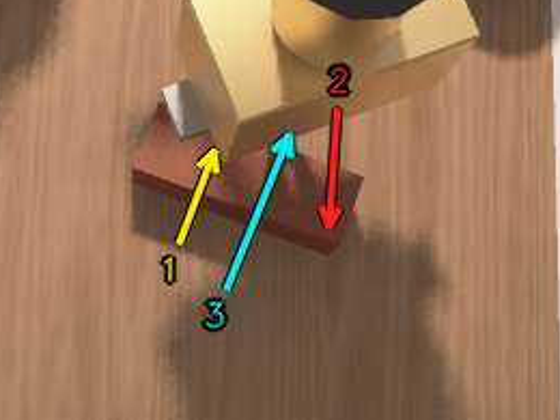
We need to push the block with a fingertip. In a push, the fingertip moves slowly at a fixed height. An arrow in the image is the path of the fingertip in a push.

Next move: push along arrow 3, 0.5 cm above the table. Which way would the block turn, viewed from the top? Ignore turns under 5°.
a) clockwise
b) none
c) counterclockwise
c
